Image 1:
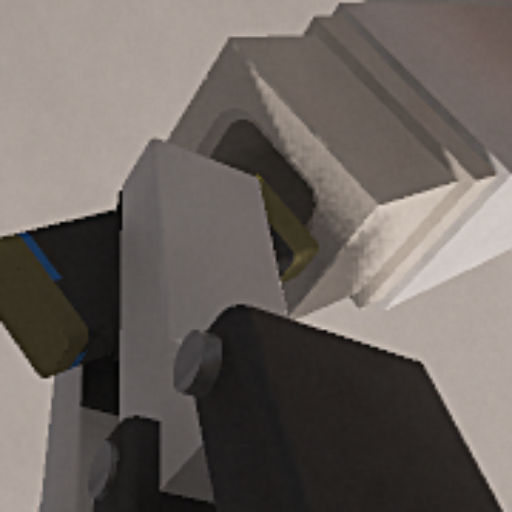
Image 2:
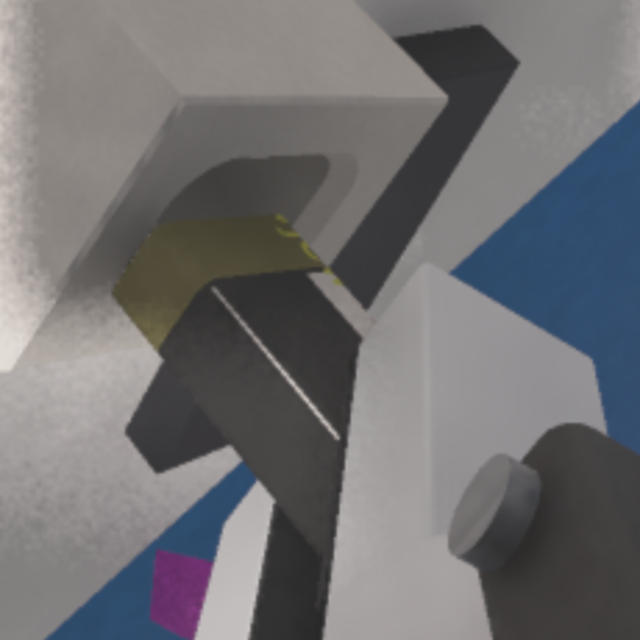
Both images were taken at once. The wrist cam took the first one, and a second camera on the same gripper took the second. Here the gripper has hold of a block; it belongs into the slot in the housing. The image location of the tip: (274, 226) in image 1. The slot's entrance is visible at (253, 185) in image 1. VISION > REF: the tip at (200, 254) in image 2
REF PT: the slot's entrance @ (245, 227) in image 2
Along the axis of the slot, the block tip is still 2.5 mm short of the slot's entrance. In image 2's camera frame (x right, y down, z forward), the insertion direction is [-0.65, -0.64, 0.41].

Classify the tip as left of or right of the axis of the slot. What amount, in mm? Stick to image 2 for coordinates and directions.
3.8 mm left
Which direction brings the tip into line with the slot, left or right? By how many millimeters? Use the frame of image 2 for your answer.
3.8 mm right
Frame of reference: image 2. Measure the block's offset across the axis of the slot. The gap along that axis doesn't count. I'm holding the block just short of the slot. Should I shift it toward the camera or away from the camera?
I should shift it away from the camera.
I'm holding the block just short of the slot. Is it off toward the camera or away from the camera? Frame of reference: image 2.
It's off toward the camera.
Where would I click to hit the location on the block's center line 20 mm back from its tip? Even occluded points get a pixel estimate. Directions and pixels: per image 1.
(176, 258)
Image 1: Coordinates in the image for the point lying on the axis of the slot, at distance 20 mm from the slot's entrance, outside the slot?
(155, 207)
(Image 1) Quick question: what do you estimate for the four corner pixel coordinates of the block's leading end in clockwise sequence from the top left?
(255, 170), (322, 247), (293, 282), (230, 206)
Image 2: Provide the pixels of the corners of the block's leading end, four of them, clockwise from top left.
(157, 221), (288, 213), (238, 284), (104, 300)
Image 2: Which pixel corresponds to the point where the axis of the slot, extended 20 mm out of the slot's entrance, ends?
(408, 416)
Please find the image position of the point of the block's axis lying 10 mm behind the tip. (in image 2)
(282, 352)
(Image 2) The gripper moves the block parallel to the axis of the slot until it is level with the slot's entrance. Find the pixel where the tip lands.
(181, 231)
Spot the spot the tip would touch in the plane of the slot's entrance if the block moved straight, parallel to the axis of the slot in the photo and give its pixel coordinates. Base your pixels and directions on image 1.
(285, 223)
